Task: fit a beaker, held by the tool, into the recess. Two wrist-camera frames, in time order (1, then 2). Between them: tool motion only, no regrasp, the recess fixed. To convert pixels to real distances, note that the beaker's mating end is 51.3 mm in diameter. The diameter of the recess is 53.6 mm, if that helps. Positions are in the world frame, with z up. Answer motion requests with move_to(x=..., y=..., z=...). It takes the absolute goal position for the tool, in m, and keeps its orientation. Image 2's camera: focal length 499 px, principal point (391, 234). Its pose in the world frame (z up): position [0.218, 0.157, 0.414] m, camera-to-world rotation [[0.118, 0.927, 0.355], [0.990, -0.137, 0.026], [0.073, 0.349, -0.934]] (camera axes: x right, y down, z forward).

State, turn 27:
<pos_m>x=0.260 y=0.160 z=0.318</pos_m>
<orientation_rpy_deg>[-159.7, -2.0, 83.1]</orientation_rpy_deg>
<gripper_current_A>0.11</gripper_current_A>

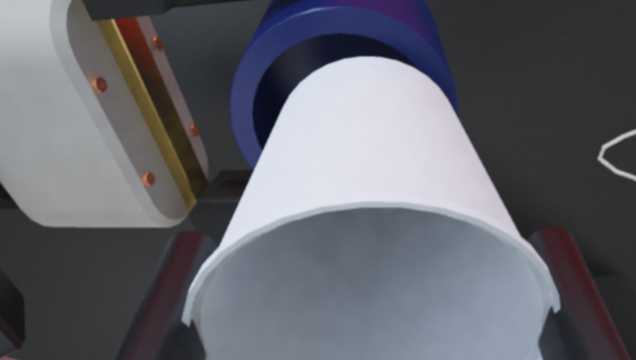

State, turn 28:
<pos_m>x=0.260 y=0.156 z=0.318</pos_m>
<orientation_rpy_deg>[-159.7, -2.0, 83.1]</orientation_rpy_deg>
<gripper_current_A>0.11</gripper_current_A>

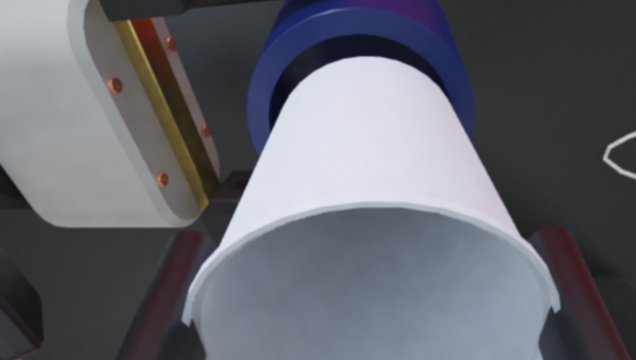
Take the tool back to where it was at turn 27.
move_to(x=0.260, y=0.160, z=0.318)
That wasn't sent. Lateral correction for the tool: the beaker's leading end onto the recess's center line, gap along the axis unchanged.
move_to(x=0.258, y=0.154, z=0.319)
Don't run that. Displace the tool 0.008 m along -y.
move_to(x=0.260, y=0.148, z=0.318)
